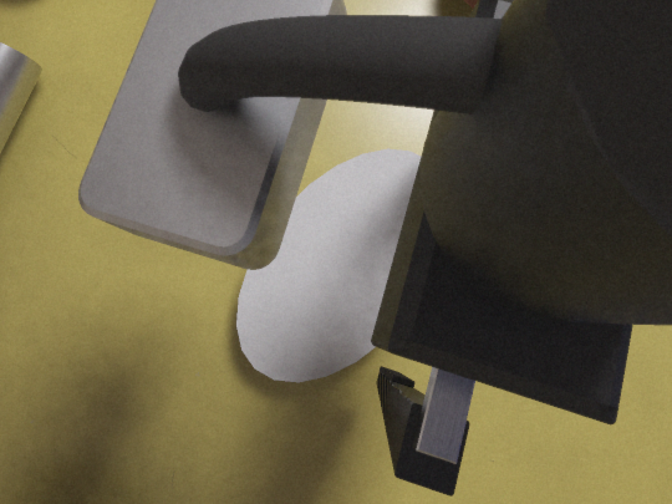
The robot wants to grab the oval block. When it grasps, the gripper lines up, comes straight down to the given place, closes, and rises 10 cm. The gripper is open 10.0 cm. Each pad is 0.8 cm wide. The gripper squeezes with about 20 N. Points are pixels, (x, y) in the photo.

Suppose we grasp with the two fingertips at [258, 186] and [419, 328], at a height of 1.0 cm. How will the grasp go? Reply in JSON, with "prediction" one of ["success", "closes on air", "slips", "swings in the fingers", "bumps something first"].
{"prediction": "success"}
